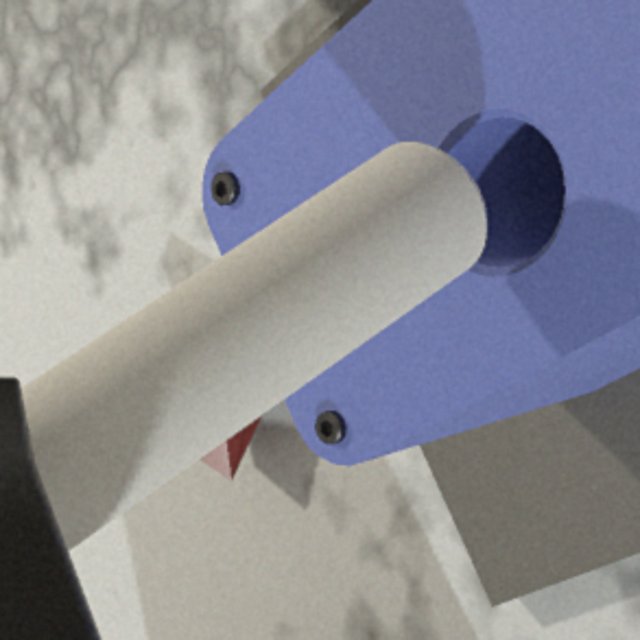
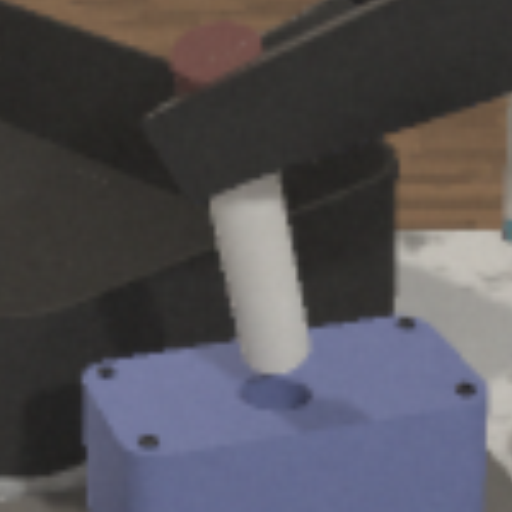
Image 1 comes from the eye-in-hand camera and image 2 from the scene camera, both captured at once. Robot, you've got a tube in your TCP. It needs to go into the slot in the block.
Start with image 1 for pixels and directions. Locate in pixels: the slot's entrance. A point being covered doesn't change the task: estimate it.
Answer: (493, 194)
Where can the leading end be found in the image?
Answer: (432, 205)
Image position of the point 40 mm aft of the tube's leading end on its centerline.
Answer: (132, 409)
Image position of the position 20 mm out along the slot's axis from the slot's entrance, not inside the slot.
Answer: (360, 219)
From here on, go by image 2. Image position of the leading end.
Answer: (276, 352)
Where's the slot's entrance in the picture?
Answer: (276, 391)
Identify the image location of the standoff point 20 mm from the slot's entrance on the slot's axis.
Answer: (276, 308)
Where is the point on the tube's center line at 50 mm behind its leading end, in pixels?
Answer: (241, 179)
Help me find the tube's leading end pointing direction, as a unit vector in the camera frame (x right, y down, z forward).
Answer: [0.23, 0.71, 0.67]
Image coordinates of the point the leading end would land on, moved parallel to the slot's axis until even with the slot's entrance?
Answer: (276, 391)
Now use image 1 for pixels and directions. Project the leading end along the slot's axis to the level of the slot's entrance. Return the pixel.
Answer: (493, 193)
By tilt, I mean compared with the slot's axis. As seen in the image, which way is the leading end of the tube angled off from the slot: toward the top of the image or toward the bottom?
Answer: top
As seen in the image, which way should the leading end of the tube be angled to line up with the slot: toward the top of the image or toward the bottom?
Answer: bottom
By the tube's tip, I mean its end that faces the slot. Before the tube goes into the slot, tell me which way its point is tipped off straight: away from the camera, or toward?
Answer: Toward
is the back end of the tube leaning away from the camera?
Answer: yes
